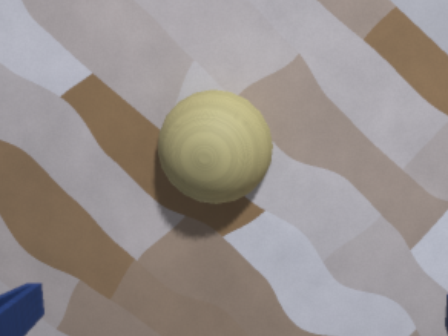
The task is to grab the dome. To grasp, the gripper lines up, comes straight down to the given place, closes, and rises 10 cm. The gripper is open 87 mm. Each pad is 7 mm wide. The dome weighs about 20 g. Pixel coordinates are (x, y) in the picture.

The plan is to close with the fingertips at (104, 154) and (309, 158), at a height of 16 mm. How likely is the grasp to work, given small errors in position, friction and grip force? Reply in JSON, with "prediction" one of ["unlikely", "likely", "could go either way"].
{"prediction": "unlikely"}
